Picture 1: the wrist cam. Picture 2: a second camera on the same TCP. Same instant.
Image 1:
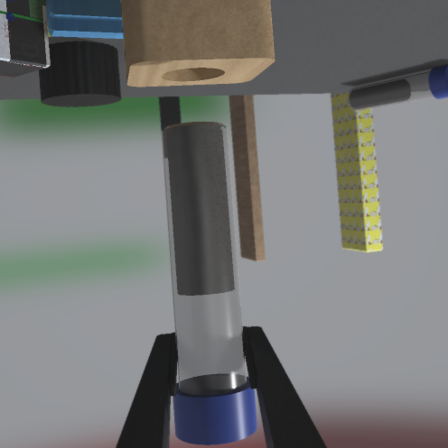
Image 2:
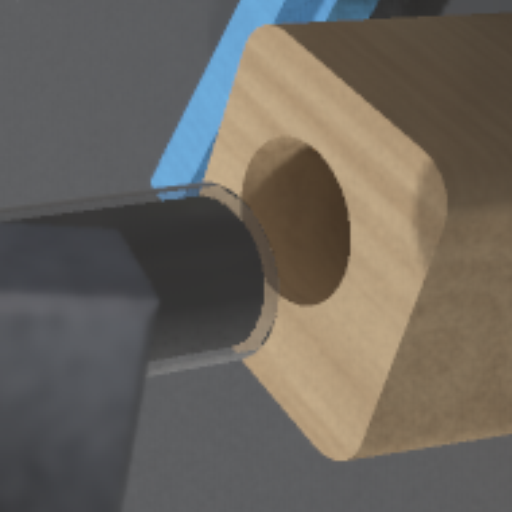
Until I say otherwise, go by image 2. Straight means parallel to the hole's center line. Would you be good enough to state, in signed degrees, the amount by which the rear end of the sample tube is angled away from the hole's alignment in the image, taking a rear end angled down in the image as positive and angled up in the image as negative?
+2°
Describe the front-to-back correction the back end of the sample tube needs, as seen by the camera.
Leaning away from the camera
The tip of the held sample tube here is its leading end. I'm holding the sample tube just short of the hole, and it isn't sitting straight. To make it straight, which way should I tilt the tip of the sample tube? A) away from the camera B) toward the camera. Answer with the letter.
B
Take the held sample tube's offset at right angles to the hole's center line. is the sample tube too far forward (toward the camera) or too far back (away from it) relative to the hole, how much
too far forward, 9.7 mm
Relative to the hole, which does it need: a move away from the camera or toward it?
away
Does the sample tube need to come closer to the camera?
No.
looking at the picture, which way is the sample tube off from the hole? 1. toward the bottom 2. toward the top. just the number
1
